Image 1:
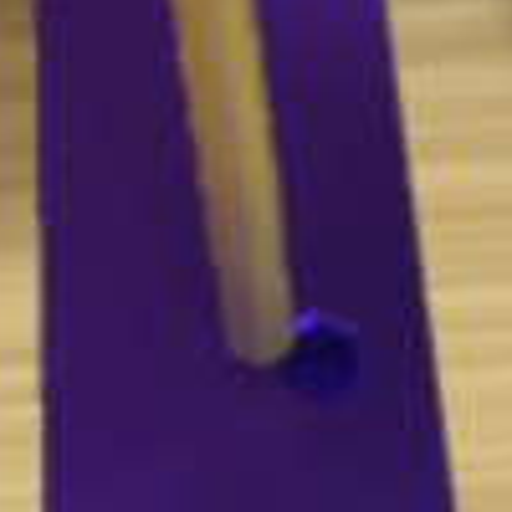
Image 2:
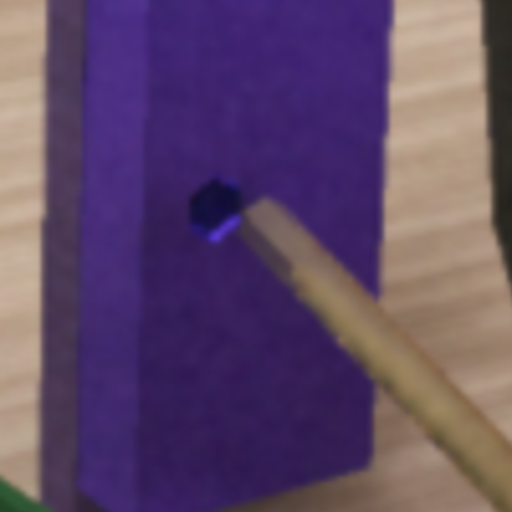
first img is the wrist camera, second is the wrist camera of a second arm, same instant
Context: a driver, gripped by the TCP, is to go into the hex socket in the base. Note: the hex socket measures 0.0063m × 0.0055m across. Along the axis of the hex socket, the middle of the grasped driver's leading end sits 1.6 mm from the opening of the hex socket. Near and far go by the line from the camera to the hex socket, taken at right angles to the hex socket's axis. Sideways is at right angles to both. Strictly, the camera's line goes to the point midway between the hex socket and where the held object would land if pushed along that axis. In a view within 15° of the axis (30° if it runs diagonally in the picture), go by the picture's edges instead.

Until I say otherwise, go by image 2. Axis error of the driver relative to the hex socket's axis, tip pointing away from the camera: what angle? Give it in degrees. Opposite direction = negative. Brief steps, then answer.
Tip at (258, 217)
30 mm back along its center line: (428, 396)
If it were straight, that would be at (434, 327)
The difference has a component of 38.0 px farther from the camera
At about 7.7 px/mm, that's 38.0 / 7.7 = 4.9 mm
Its back end leans asin(4.9 / 30) = 9° that way, so its tip points closer to the camera
Answer: -9

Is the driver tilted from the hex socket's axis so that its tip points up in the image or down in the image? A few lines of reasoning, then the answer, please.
Tip at (258, 217)
30 mm back along its center line: (428, 396)
If it were straight, that would be at (434, 327)
The difference has a component of 62.0 px down in the image
At about 10.62 px/mm, that's 62.0 / 10.62 = 5.8 mm
Its back end leans asin(5.8 / 30) = 11° that way, so its tip points up in the image
Answer: Up

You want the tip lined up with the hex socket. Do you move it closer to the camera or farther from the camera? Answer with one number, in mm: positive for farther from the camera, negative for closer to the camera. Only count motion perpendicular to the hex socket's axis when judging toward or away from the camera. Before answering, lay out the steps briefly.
Image 2: tip at (258, 217), hex socket at (215, 208)
Image 1: tip at (261, 337), hex socket at (319, 357)
Let g be the gap along the axis, d the offset away from image 2's camera, and s the offset downward in image 2
s ≈ -1.6 mm
In image 2 it looks 4.2 mm out along the axis: 0.64 g + 0.77 d = 4.2
In image 1 it looks -4.2 mm across the axis (right is positive): -0.8 d + 0.61 s = -4.2
Solving: g = 1.7 mm, d = 4.0 mm
Answer: -4.0
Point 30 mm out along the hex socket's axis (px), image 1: (299, 164)
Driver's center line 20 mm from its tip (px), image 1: (234, 147)
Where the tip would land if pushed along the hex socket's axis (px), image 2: (249, 211)
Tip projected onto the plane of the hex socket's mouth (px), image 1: (262, 346)
